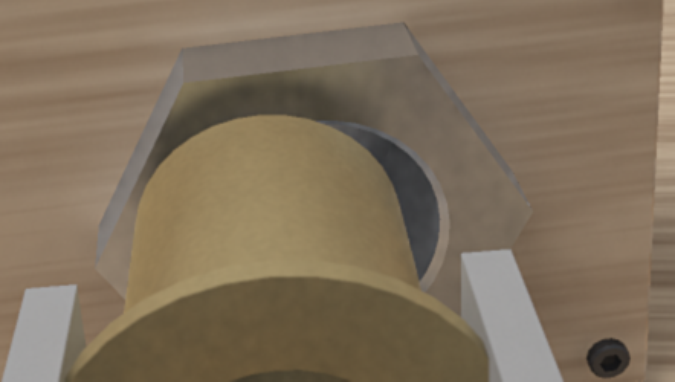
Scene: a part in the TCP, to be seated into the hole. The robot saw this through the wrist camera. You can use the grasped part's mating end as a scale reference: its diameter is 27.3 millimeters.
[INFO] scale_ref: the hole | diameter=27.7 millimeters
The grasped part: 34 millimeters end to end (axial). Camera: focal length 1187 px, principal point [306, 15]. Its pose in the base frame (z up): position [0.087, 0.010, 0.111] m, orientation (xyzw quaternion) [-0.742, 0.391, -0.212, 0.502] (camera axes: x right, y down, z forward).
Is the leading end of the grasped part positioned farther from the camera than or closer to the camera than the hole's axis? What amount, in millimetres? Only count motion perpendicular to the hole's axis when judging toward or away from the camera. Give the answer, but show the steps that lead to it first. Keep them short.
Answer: Leading end at [269, 234], hole at [316, 239]
Gap along the axis ≈ 5.8 mm
Pushed straight in, it lands at [264, 203]
Its miss has a component of 44.9 px closer to the camera
Scale that way ≈ 7.83 px/mm
Offset = 44.9 / 7.83 = 5.7 mm
=> 5.7 mm closer
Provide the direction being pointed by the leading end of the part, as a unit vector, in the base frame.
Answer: [0.75, 0.66, -0.02]
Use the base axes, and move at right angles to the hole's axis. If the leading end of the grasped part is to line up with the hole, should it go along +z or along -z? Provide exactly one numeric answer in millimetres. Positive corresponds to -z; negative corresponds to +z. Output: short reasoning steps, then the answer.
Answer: Move right ≈ 4.8 mm, along [0.69, -0.72, 0.06]
Move farther from the camera ≈ 5.7 mm, along [0.04, -0.04, -1.00]
z: 4.8 × 0.06 + 5.7 × -1.0 = -5.4 mm
=> +5.4
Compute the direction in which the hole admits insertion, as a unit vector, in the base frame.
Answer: [0.72, 0.69, 0.00]
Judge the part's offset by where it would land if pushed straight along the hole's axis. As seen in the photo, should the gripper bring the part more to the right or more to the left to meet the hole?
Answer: It should bring it more to the right.
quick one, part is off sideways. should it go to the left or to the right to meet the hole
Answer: to the right
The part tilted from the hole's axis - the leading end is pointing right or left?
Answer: Right
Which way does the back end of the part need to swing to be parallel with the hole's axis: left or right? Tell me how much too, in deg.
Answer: 2 deg right
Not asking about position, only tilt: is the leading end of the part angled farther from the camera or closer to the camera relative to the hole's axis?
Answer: Farther
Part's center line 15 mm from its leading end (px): [275, 325]
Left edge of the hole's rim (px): [191, 262]
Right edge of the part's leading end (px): [400, 213]
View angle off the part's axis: 33 deg
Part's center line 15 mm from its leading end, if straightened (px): [282, 327]
